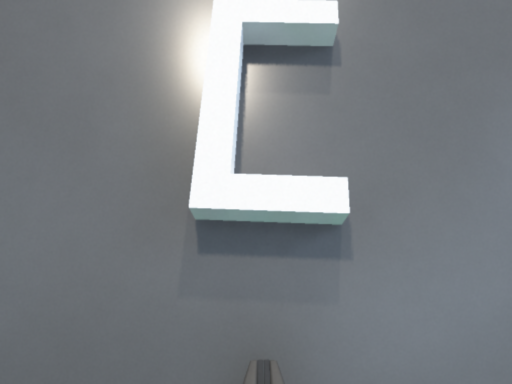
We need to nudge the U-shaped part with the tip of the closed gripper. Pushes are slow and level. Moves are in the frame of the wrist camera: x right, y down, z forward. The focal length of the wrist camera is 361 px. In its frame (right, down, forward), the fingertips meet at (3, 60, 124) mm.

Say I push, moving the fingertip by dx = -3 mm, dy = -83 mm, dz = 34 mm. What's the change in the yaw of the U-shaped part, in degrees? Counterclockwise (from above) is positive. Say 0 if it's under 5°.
0

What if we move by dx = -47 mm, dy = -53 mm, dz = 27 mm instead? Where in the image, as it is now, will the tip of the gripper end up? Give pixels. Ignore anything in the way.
(151, 208)

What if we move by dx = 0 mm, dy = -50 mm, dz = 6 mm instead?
(263, 219)

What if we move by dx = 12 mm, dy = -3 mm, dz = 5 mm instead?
(296, 349)

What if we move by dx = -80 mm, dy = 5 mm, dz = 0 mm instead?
(29, 381)
